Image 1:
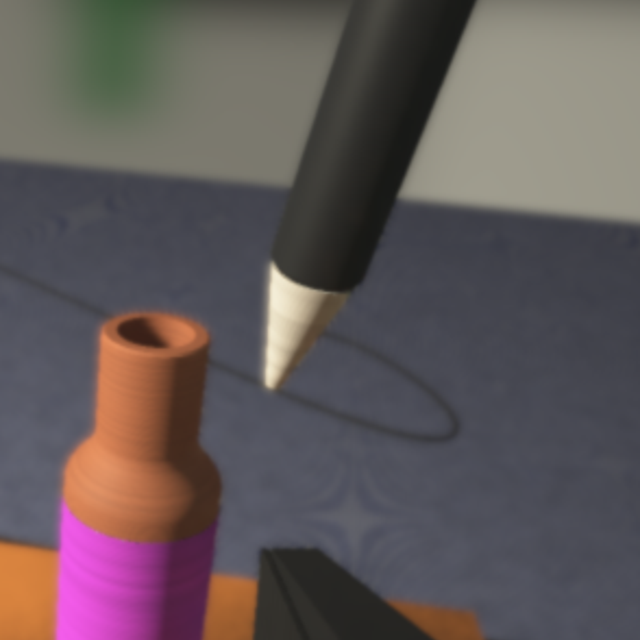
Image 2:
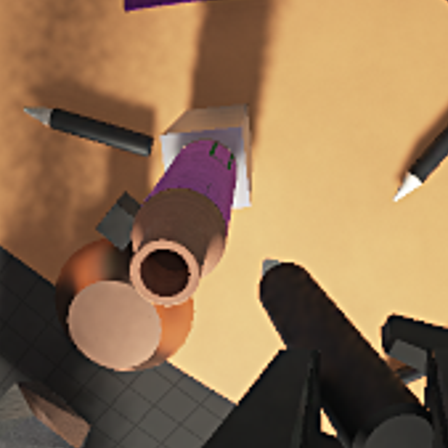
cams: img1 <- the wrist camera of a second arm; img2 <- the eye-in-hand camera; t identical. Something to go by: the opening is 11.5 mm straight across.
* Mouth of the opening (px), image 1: (155,331)
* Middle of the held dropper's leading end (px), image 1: (273,384)
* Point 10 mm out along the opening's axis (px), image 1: (161,266)
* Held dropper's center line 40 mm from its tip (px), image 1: (389,66)
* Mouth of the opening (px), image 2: (164,273)
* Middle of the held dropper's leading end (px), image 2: (267,262)
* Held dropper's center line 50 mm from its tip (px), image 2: (338,364)
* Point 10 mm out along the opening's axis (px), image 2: (158,290)
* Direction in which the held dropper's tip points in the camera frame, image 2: [-0.35, -0.25, 0.90]
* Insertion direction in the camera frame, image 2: [-0.16, -0.30, 0.94]
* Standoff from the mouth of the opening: 1.5 mm
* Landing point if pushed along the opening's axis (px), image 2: (267,260)
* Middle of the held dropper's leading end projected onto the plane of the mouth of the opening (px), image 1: (271,395)
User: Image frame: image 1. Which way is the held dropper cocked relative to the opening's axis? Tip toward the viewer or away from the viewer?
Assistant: Away
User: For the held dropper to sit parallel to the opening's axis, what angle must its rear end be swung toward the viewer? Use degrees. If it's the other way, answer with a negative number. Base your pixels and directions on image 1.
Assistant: -8
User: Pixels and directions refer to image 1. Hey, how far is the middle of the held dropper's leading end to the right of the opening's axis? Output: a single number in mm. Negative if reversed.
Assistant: 16.4
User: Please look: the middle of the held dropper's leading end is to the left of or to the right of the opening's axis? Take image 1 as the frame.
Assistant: Right
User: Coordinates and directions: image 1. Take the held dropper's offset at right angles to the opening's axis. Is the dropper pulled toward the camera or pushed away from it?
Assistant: pulled
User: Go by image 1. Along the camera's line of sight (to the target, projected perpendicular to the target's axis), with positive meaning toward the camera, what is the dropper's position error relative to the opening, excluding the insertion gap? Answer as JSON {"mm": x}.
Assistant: {"mm": 16.3}
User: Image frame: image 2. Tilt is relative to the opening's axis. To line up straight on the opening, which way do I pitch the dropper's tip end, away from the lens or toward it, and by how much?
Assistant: Toward the lens, 4°
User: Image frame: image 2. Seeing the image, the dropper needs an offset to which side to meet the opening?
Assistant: The left
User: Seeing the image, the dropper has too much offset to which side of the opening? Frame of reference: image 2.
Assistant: The right
